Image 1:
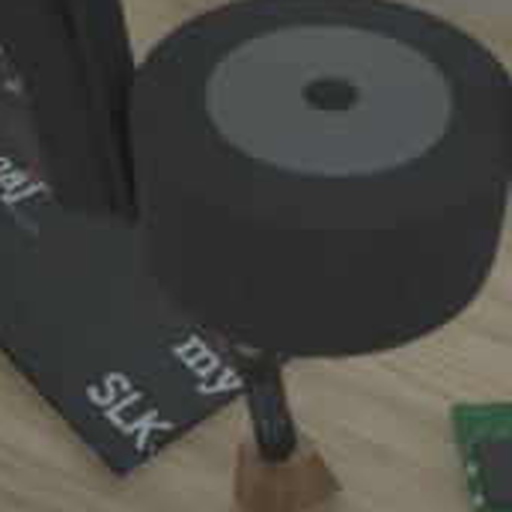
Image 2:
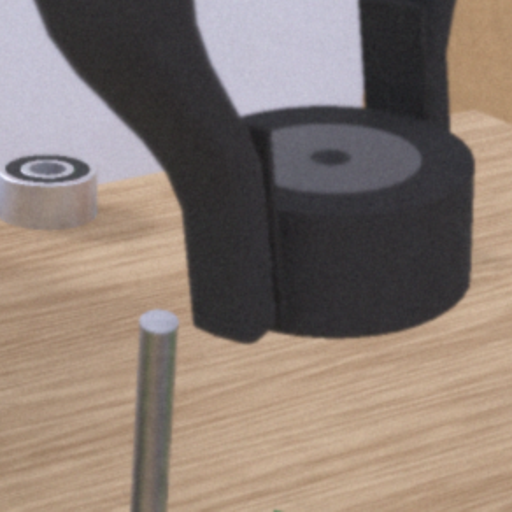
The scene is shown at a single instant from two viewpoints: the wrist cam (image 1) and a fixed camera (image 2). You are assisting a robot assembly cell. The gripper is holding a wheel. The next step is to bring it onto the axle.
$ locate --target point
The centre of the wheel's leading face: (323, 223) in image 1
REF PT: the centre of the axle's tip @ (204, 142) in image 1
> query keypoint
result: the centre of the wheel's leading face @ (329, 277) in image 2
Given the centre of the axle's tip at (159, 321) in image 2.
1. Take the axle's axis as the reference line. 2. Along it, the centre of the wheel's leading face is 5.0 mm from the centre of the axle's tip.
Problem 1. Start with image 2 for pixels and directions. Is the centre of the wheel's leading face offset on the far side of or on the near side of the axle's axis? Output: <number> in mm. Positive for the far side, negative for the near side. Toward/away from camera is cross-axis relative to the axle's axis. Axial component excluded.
5.9
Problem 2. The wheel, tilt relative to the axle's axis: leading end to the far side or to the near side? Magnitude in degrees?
9.6° to the near side
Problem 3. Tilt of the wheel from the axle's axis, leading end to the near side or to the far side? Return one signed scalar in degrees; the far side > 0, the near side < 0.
-9.6
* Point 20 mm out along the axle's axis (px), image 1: (173, 14)
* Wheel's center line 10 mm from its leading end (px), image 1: (327, 151)
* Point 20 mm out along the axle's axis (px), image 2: (166, 193)
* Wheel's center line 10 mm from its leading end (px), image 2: (330, 208)
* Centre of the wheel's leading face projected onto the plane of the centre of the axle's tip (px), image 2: (326, 308)
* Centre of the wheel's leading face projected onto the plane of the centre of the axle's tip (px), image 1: (326, 252)
